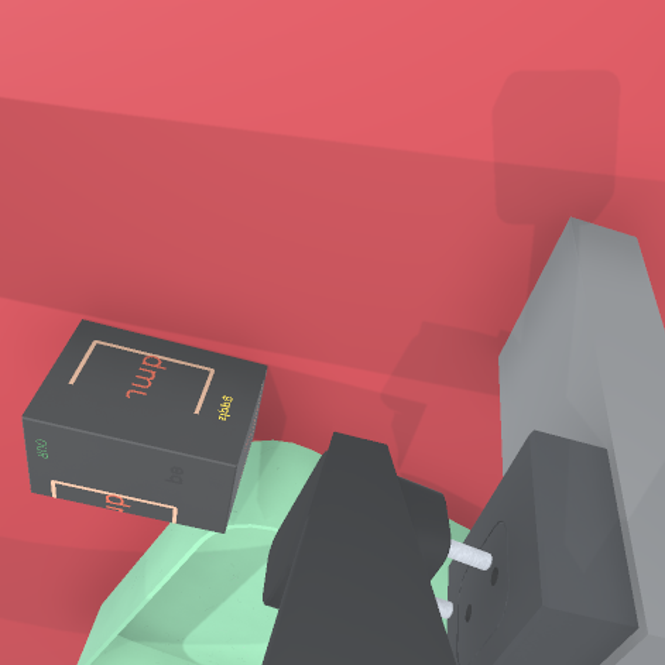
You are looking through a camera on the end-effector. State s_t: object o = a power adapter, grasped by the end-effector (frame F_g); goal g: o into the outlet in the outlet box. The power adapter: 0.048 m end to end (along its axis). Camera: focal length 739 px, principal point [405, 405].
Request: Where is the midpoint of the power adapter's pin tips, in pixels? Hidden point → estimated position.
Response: [469, 587]

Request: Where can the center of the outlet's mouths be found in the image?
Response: [481, 595]

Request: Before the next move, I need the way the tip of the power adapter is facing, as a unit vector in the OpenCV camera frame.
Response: [0.88, 0.37, 0.29]

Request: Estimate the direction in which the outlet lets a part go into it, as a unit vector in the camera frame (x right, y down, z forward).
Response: [0.96, 0.25, 0.15]

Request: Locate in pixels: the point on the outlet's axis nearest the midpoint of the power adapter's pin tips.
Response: [462, 591]

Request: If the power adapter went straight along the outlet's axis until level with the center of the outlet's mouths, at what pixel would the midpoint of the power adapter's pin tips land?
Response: [487, 591]

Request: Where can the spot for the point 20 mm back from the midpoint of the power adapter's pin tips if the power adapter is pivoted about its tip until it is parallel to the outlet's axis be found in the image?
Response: [393, 570]

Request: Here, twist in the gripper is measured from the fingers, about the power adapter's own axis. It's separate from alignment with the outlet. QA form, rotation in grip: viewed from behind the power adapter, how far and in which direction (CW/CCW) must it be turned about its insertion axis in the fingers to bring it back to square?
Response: 4.4° CCW

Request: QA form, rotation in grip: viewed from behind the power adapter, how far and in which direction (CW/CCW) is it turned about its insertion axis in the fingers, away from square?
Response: 4.4° CW

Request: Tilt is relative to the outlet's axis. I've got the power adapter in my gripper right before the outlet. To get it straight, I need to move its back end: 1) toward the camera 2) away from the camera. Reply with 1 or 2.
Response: 2

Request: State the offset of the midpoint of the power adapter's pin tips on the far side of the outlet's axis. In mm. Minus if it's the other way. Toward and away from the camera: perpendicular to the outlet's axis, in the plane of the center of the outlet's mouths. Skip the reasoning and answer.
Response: -4.9

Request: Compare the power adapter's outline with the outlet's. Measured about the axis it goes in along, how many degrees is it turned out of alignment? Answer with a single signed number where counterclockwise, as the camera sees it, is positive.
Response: +13.2 degrees

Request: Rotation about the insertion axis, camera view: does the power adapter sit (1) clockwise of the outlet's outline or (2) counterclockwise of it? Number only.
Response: 2
